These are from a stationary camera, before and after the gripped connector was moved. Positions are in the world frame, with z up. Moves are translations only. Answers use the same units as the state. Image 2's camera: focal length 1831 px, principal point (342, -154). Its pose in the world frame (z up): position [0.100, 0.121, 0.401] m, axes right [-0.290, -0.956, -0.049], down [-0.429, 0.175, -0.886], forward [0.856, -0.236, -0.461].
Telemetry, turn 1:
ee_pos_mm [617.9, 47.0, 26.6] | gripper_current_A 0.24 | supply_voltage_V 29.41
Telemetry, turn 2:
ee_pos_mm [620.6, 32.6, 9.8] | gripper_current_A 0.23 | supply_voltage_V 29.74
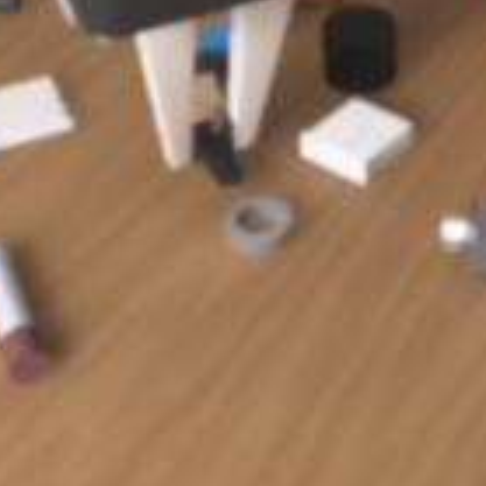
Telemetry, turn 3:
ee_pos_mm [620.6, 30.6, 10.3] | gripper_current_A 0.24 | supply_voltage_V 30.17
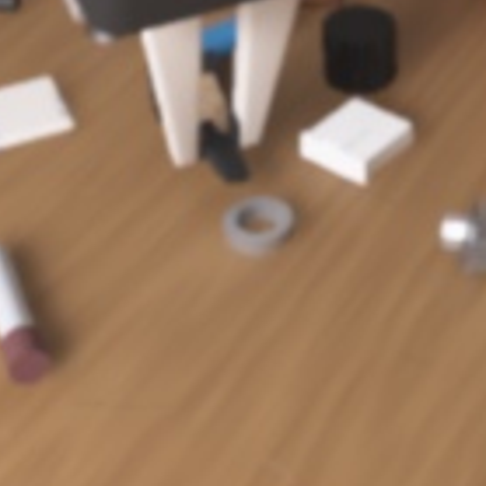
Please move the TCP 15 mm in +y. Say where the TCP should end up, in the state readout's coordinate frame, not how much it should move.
[620.6, 45.6, 10.3]
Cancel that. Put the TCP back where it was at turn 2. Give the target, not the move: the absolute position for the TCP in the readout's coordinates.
[620.6, 32.6, 9.8]
